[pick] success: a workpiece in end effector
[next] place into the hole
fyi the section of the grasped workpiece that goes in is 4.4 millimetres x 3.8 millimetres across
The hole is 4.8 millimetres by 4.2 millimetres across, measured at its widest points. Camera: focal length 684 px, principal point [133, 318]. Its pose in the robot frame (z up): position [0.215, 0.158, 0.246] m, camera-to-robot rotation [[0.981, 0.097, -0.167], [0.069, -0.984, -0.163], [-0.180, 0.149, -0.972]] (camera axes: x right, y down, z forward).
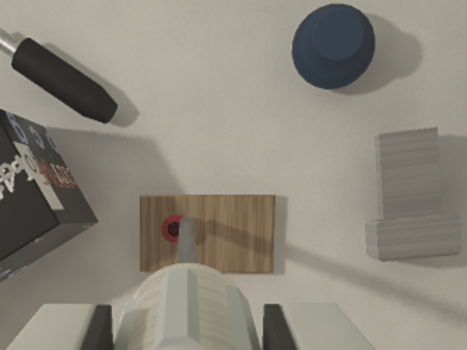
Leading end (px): [186, 222]
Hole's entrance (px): [175, 229]
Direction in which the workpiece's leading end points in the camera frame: [0.07, -0.34, 0.94]
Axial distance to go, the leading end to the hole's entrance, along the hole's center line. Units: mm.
Can't tell exactly when looking along the axis: about 0 to 15 mm. A side view would help.
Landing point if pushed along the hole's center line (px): [186, 222]
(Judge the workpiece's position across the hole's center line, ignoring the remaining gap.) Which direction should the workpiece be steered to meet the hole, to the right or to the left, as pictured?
It should be steered to the left.
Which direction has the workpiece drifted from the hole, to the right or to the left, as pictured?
It has drifted to the right.
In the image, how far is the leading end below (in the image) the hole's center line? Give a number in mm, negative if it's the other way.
-1.9
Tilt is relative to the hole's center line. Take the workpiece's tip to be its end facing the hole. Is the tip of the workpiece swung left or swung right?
It's swung left.
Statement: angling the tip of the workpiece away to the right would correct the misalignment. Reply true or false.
true
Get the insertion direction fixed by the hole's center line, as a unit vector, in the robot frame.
[0.00, 0.00, -1.00]
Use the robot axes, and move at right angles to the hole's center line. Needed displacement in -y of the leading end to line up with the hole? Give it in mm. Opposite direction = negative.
2.1
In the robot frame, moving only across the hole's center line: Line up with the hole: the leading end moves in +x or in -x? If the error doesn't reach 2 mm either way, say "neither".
-x
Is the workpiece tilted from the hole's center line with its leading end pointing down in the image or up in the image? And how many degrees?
11° up
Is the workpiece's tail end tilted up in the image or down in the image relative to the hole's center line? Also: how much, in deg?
11° down
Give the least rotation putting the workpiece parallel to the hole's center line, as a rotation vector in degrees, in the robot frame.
[-11, -7, 0]
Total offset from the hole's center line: 4.0 mm
